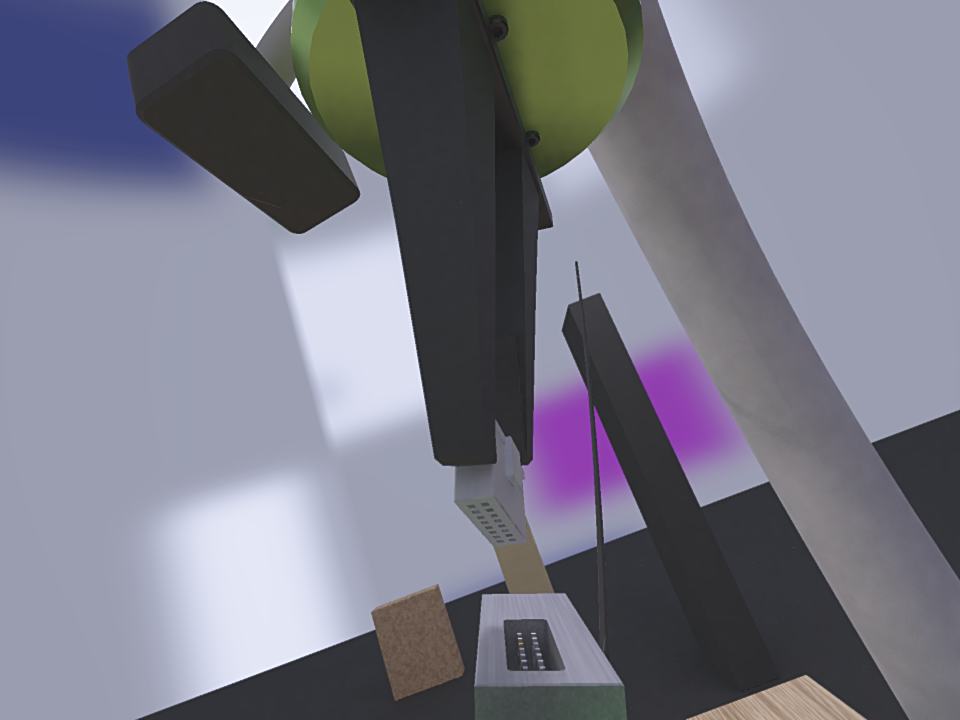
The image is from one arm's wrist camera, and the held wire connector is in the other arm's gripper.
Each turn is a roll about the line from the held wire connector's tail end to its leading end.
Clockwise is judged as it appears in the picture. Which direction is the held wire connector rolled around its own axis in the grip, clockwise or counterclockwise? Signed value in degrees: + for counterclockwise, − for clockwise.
-2
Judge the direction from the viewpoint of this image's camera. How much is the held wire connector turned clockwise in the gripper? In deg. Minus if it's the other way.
2
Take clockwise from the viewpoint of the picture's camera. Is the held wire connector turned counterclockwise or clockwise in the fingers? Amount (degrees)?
Clockwise, 2°
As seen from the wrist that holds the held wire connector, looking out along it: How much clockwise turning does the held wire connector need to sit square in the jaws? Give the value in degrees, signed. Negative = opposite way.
2
